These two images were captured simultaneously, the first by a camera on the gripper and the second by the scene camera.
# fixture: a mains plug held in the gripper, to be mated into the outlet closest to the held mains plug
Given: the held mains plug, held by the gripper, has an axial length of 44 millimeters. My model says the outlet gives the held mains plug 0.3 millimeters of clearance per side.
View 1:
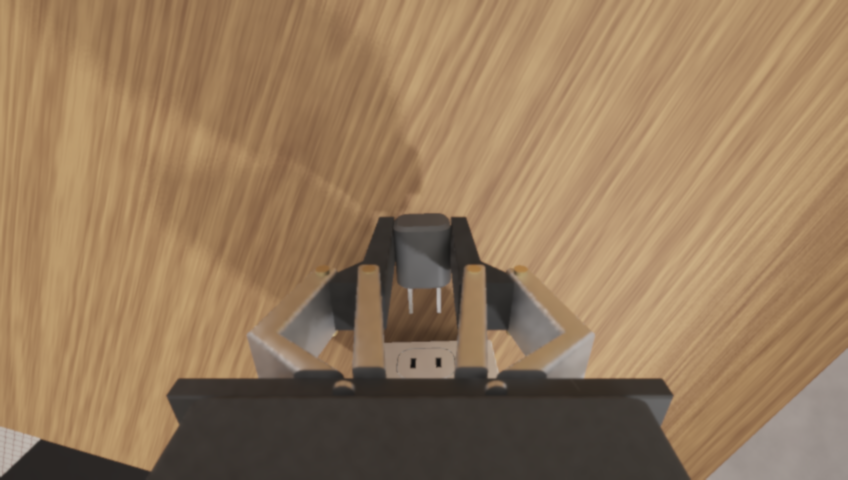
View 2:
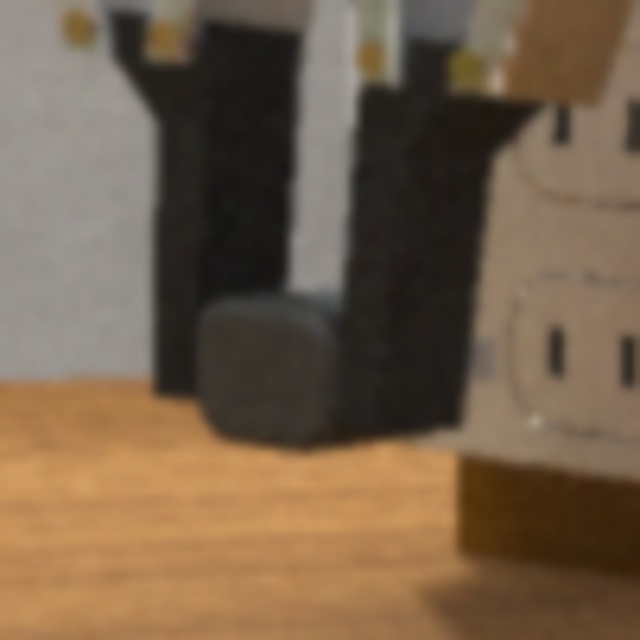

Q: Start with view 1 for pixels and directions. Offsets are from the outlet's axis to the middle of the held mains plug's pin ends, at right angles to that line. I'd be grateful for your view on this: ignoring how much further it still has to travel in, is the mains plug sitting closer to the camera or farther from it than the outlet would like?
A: closer
